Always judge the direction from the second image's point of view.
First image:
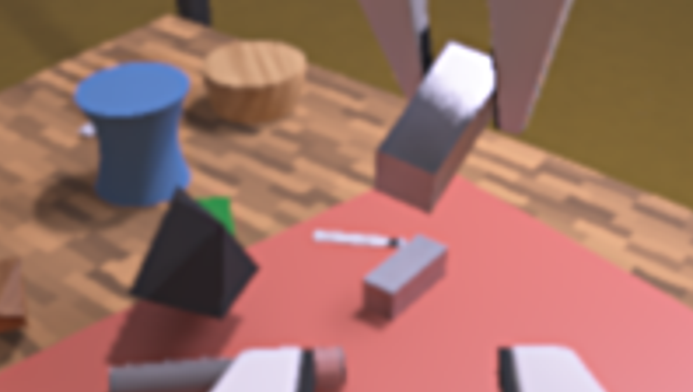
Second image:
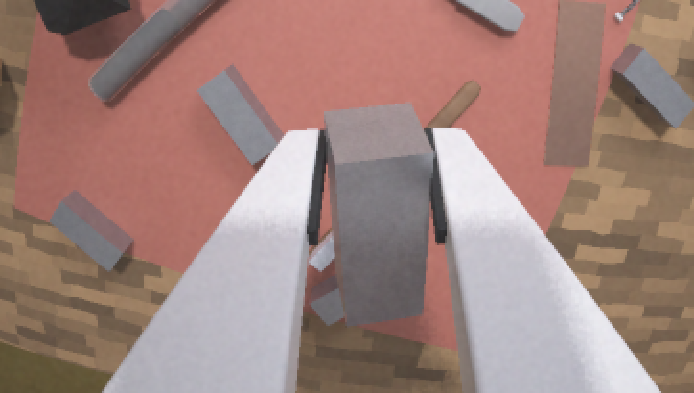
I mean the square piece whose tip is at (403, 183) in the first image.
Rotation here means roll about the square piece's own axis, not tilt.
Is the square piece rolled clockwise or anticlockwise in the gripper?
anticlockwise

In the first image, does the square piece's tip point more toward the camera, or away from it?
toward

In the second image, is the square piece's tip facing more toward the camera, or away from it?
away
